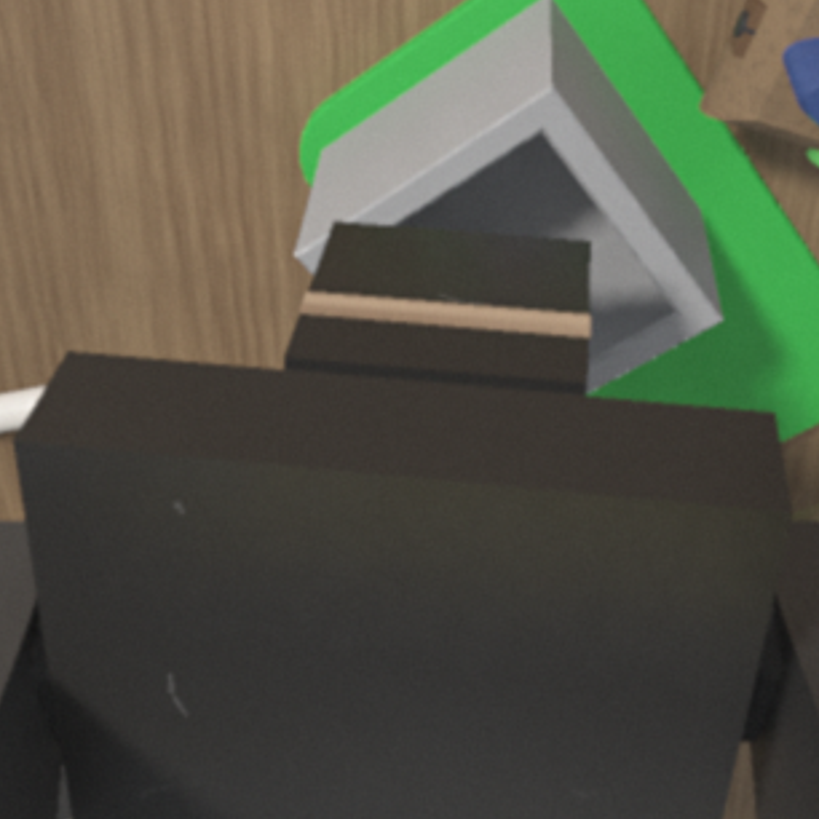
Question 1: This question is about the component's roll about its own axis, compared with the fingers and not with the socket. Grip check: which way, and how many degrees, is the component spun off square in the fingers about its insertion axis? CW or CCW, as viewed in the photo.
CW 2°

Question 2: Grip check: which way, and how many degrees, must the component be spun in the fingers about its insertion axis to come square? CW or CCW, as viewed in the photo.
CCW 2°

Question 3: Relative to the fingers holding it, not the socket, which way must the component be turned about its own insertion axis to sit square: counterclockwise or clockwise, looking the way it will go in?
Counterclockwise

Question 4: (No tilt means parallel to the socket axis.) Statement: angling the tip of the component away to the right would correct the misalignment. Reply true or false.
false

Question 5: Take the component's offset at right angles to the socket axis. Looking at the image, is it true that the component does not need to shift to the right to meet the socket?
No

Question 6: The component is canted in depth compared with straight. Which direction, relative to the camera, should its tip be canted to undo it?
Toward the camera

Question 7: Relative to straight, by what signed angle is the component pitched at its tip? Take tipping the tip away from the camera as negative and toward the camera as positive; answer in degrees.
-3°

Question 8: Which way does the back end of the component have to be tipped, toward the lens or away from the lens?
Away from the lens

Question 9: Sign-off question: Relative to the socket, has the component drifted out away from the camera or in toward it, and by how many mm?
In toward the camera, 5.0 mm

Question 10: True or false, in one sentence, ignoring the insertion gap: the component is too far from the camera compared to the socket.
False, it is not too far from the camera.
